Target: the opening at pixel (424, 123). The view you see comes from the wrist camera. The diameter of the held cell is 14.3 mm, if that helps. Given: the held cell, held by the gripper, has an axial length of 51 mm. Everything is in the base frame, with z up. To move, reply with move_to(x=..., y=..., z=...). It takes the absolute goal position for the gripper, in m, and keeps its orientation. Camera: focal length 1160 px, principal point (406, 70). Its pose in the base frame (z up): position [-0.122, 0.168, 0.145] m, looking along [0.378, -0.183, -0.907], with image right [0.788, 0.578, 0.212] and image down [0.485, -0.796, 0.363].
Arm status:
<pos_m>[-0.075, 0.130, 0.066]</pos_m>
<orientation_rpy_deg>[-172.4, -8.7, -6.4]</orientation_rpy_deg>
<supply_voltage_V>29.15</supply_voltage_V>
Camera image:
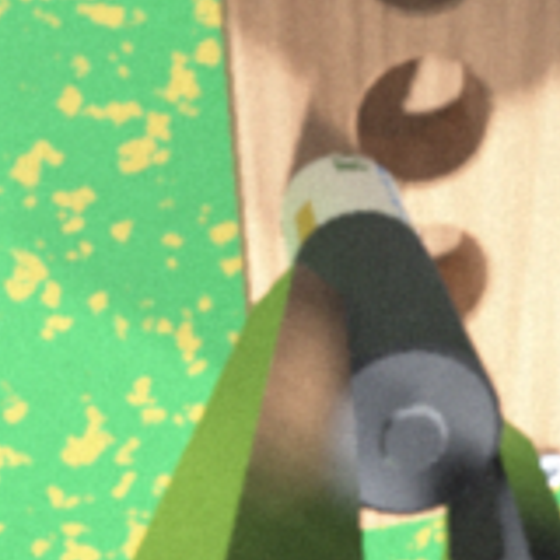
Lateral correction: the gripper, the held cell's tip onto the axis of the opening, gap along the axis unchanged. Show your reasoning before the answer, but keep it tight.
Now at [-0.075, 0.130, 0.066]
Move by [0.002, 0.014, 0.000]
x: -0.075 + 0.002 = -0.073
y: 0.130 + 0.014 = 0.144
z: 0.066 + 0.000 = 0.066
So: move_to(x=-0.073, y=0.144, z=0.066)
